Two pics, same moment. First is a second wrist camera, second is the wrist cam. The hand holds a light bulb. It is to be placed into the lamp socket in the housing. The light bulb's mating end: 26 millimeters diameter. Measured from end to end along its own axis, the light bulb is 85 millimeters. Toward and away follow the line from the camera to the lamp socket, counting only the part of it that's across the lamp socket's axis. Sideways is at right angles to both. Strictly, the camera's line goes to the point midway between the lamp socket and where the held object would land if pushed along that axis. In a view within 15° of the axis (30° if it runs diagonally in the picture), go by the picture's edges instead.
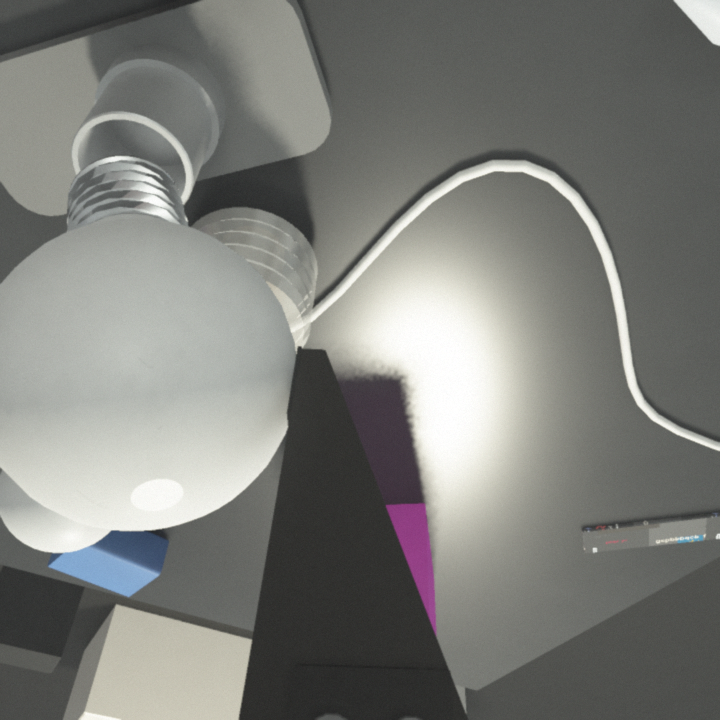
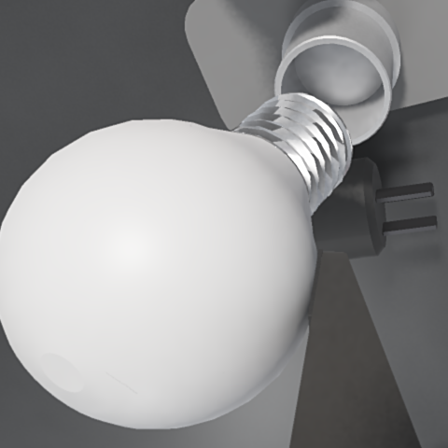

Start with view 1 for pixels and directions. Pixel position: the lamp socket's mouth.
x=132, y=169
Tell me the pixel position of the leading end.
x=125, y=202
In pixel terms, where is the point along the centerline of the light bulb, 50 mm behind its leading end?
x=141, y=343
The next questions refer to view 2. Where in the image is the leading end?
x=305, y=140
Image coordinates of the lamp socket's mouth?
x=332, y=95
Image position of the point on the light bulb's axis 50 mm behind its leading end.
x=191, y=249
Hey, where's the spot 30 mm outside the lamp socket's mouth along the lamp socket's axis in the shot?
x=320, y=145
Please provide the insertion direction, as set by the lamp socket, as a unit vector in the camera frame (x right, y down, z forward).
[0.03, -0.57, 0.82]
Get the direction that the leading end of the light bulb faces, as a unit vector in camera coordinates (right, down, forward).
[0.34, -0.54, 0.77]
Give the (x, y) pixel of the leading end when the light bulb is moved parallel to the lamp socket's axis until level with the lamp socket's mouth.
x=315, y=106
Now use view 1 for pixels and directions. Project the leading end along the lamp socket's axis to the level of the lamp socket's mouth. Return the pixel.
x=147, y=158
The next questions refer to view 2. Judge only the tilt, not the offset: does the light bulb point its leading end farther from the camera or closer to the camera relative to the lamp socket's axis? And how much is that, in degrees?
closer, 5°
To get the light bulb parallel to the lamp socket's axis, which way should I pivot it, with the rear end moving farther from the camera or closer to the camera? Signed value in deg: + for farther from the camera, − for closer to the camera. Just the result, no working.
-5
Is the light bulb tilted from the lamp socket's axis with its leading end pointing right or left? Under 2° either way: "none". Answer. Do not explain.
right
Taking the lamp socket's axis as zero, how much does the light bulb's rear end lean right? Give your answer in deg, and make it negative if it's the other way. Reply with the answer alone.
-18
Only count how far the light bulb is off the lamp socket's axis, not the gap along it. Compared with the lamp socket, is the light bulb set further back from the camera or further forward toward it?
Further back
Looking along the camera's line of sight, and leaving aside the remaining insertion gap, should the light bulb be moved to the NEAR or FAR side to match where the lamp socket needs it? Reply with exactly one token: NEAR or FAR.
NEAR
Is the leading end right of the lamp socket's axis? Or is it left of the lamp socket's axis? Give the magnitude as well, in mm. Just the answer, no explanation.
left, 3.6 mm
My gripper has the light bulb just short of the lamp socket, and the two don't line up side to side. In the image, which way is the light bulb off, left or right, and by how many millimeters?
Left, 3.6 mm
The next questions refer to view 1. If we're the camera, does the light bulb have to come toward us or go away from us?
away from us
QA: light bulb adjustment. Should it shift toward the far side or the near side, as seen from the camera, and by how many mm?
Far side, 5.4 mm
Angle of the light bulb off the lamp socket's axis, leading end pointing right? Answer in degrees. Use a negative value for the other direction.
-15
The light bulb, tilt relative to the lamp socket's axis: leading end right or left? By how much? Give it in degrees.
left, 15°
